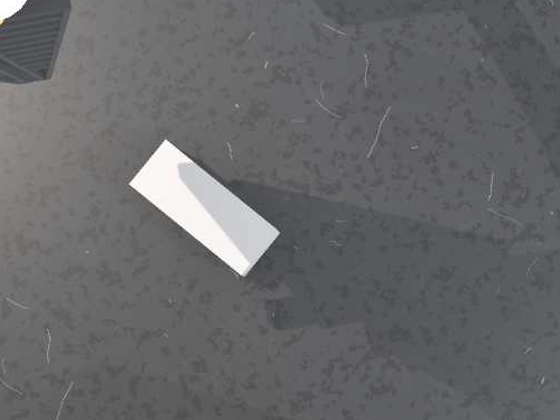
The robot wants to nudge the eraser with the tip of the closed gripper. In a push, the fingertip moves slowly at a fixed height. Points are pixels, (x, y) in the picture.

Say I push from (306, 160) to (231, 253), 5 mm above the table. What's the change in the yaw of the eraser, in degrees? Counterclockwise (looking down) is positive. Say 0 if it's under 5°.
-41
